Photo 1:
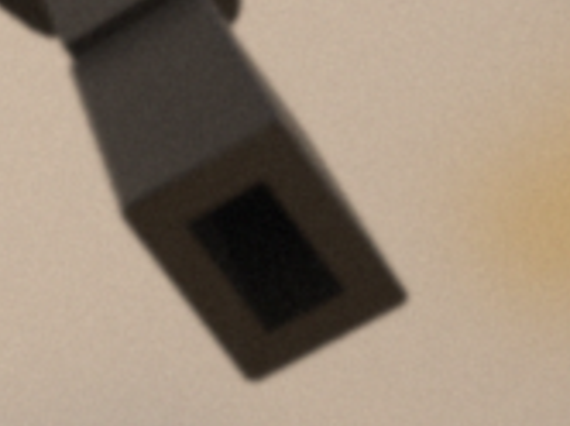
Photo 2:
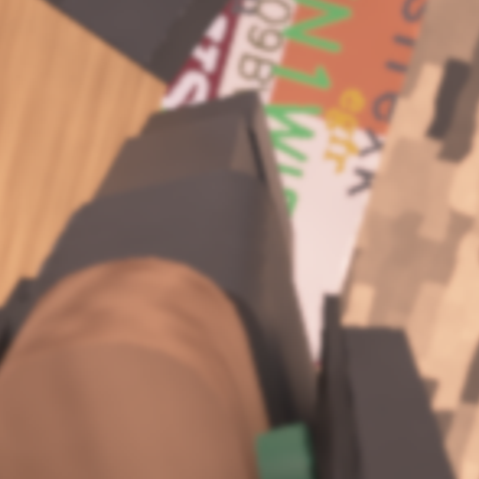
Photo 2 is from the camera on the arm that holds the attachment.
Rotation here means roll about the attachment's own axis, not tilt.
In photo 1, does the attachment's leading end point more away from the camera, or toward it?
Toward
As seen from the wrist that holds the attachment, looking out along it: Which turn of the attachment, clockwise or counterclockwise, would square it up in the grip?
Clockwise
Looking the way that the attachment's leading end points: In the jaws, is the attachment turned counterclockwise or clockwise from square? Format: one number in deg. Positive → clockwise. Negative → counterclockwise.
-17
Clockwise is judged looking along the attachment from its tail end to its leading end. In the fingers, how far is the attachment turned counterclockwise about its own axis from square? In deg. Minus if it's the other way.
17
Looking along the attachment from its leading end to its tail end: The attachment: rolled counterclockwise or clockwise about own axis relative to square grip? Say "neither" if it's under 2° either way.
Clockwise
